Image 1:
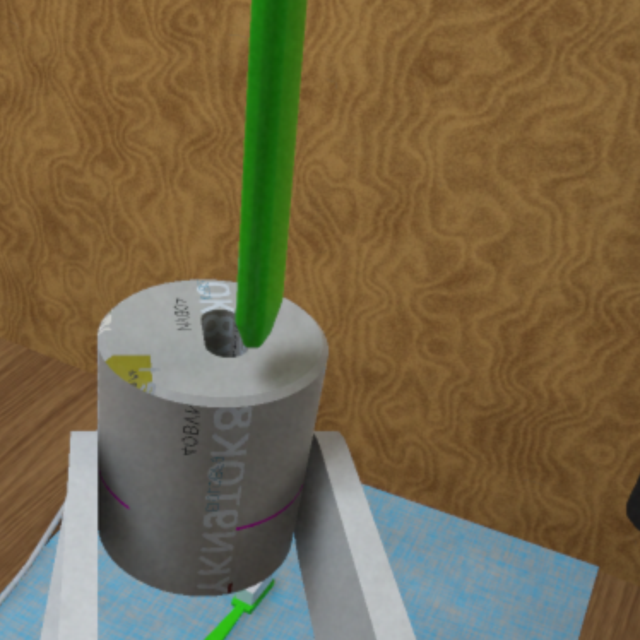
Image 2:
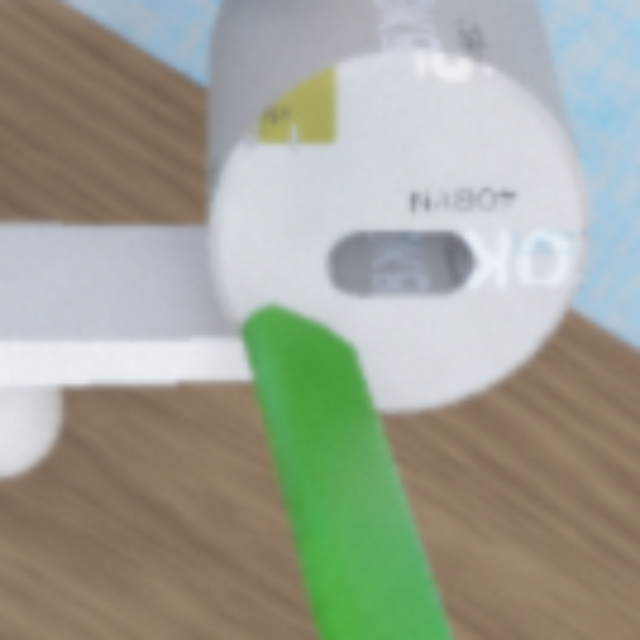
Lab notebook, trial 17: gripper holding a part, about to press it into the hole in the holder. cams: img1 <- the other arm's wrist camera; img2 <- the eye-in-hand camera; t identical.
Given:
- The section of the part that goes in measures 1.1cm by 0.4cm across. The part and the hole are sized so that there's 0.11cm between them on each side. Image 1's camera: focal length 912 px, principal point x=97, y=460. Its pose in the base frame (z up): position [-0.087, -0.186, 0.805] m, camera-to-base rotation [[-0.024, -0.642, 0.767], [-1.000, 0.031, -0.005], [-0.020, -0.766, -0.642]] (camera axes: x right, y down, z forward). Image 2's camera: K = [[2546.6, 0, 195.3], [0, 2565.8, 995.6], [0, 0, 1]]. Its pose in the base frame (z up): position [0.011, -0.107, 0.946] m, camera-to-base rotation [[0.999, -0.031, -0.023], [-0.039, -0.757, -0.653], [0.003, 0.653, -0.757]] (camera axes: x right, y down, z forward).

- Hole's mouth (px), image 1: x=223, y=332
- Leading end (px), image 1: x=257, y=337
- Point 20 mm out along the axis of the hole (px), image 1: x=237, y=202
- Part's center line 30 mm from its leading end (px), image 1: x=273, y=104
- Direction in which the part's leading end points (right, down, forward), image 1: [0.04, 0.82, 0.56]
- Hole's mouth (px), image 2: x=400, y=264
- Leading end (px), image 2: x=293, y=325
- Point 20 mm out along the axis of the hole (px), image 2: x=415, y=375
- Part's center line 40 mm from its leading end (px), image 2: x=361, y=557
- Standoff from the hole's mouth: 5.2 mm
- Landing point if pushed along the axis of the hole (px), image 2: x=292, y=297
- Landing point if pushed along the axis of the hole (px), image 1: x=253, y=369
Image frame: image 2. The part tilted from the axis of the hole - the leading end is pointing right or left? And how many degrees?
Left, 5.8°
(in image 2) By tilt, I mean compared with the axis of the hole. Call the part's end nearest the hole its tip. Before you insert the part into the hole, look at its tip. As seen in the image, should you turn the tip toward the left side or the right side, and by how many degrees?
The right side, 5.8 degrees
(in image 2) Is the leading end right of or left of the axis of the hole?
Left
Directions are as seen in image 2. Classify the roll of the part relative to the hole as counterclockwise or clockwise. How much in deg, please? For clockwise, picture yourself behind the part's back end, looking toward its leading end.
Clockwise, 26.4°
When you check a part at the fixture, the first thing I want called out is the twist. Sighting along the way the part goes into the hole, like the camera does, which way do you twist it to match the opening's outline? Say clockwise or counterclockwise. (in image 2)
counterclockwise
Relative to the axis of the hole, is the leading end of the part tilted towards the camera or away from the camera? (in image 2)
Away
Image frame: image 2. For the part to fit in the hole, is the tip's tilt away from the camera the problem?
Yes
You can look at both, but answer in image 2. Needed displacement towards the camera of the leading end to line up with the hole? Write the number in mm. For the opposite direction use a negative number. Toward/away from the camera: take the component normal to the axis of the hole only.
1.9
